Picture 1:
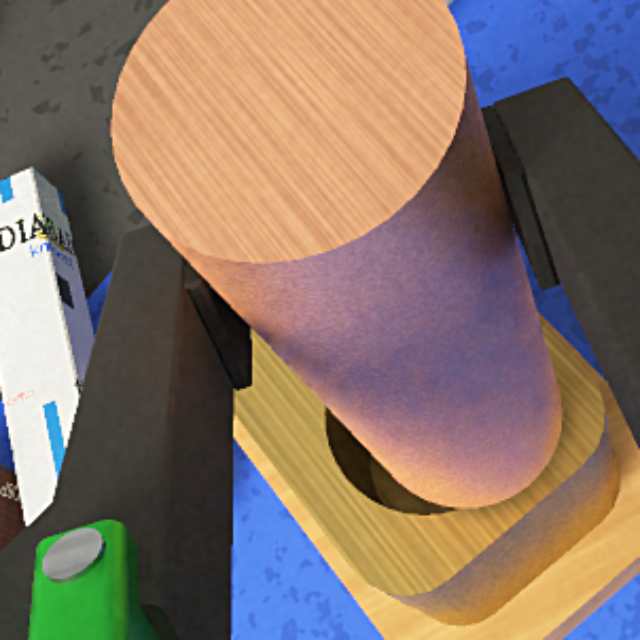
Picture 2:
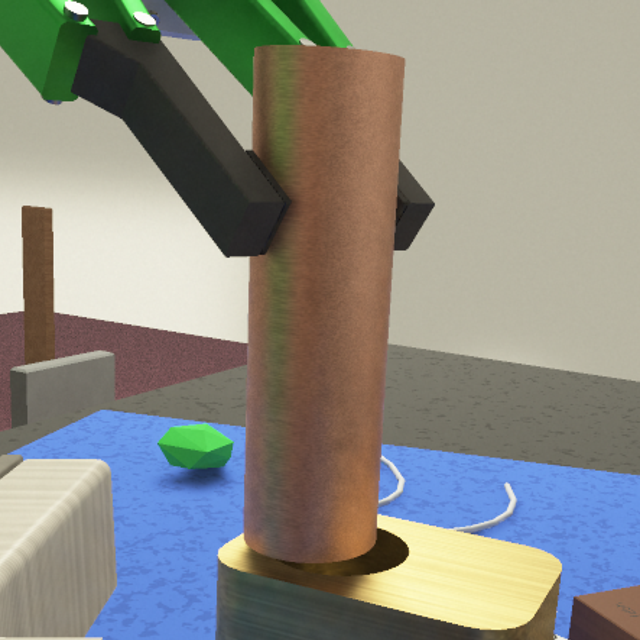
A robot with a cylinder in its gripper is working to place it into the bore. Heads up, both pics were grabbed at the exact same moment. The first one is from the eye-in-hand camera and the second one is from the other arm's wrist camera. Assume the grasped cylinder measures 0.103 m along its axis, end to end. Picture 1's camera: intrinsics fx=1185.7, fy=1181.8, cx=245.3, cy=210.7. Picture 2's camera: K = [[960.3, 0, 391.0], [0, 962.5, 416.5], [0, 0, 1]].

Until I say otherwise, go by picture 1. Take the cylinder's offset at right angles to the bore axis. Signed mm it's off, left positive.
-6.8 mm
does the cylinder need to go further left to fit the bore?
yes
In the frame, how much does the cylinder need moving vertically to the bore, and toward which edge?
1.3 mm, toward the top edge
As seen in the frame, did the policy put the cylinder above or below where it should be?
Below
